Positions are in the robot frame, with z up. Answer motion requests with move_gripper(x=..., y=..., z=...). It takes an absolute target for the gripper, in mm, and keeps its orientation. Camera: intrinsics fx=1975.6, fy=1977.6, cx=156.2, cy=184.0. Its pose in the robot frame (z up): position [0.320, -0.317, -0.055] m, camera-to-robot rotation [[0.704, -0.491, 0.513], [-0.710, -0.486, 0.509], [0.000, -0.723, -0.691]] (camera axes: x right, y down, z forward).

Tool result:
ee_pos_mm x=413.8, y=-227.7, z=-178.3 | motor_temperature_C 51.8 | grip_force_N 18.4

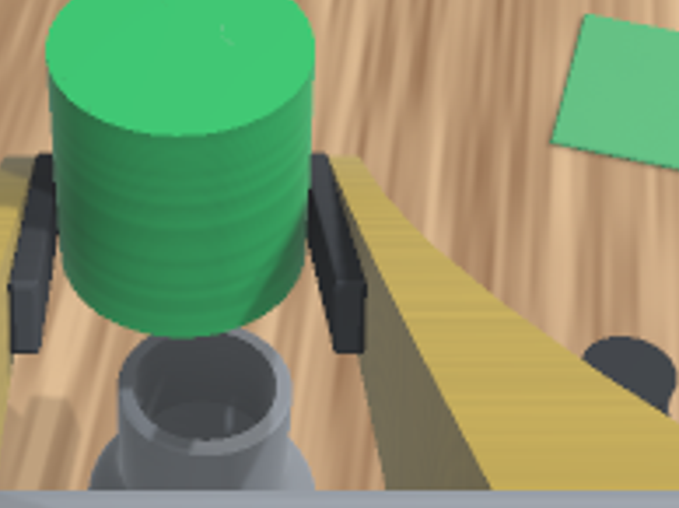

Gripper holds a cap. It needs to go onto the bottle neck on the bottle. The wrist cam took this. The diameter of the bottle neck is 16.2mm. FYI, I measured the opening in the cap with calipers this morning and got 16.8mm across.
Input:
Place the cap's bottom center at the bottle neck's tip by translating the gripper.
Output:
move_gripper(x=413.4, y=-231.1, z=-193.4)
